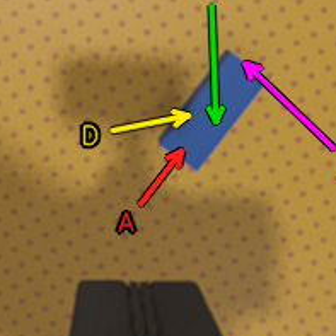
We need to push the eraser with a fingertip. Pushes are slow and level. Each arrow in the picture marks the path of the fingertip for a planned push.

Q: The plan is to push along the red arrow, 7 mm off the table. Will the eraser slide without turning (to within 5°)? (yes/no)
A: yes
